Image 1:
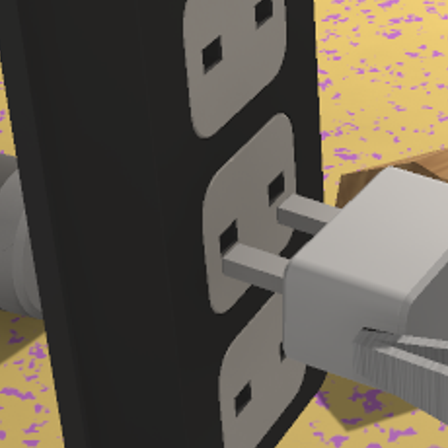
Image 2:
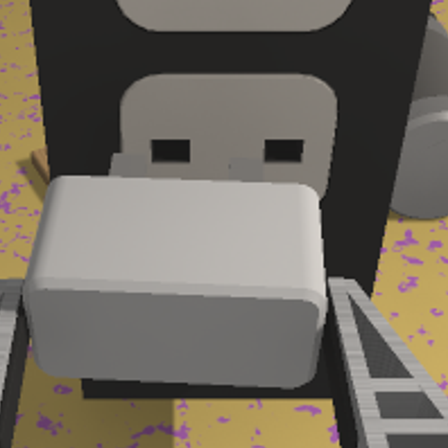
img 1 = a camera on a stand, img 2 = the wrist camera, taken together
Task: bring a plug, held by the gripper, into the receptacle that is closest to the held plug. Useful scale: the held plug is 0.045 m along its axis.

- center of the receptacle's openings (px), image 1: [253, 212]
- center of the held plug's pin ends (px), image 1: [256, 232]
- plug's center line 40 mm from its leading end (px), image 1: [431, 288]
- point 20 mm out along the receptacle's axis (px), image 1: [339, 230]
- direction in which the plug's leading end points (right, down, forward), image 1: [-0.91, -0.30, 0.30]
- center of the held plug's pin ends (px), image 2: [187, 162]
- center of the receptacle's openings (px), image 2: [226, 151]
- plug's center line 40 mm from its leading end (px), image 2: [174, 317]
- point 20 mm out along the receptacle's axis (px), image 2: [231, 213]
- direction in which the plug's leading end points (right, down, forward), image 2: [0.06, -0.72, 0.69]
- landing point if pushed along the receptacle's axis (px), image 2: [187, 148]
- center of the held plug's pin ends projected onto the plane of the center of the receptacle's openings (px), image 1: [235, 228]
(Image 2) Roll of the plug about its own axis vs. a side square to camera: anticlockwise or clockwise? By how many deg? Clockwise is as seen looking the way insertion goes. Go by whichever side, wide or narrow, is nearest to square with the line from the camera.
anticlockwise, 3°
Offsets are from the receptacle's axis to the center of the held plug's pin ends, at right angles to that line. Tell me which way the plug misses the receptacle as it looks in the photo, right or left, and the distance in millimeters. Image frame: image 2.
Left, 7.6 millimeters
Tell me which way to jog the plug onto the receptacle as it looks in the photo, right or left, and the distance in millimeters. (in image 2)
Right, 7.6 millimeters
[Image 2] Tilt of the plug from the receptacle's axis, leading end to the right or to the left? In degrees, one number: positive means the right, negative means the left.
4
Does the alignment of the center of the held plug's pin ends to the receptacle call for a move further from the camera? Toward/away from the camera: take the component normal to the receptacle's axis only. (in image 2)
yes
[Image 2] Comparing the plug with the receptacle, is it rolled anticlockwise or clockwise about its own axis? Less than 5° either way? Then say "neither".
neither
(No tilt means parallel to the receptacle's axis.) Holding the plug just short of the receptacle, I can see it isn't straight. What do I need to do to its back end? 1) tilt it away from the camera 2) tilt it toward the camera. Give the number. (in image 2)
2
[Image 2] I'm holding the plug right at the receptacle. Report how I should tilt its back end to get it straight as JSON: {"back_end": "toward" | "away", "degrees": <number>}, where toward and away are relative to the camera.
{"back_end": "toward", "degrees": 4}
